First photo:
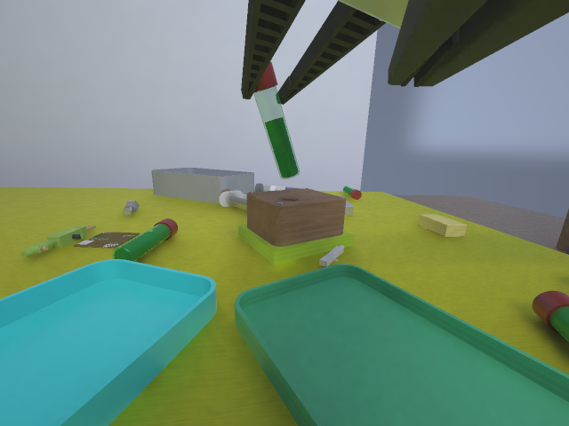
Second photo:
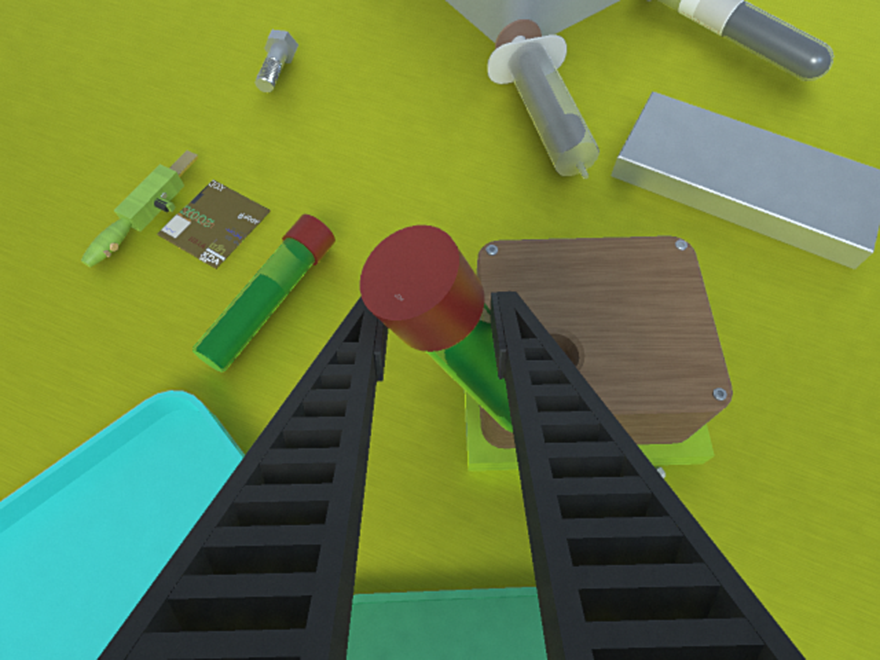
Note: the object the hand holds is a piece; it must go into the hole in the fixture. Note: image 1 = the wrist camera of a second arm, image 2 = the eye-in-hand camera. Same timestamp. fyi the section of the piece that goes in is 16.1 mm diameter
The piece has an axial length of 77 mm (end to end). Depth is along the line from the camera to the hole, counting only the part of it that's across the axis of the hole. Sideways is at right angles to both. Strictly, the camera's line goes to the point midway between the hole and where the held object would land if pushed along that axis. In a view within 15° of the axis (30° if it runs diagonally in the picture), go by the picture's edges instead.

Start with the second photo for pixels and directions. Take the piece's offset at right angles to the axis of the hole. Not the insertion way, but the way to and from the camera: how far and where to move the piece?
32.3 mm farther from the camera
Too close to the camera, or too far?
Too close.
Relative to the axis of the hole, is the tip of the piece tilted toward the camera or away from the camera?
Away
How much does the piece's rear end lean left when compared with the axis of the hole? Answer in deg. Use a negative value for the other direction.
20
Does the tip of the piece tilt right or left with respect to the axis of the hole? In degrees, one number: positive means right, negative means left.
20
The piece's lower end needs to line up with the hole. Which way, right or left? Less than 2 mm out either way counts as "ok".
Right
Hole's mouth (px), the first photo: x=288, y=198
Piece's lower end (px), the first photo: x=290, y=175
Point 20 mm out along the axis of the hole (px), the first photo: x=289, y=177
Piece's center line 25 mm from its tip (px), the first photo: x=281, y=144
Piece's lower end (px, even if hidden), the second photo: x=522, y=407
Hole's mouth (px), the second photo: x=555, y=353
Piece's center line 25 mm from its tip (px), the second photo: x=496, y=375
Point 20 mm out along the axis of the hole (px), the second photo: x=565, y=326
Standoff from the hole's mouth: 25.0 mm
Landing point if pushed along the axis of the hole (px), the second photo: x=513, y=433
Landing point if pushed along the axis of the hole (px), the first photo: x=289, y=206
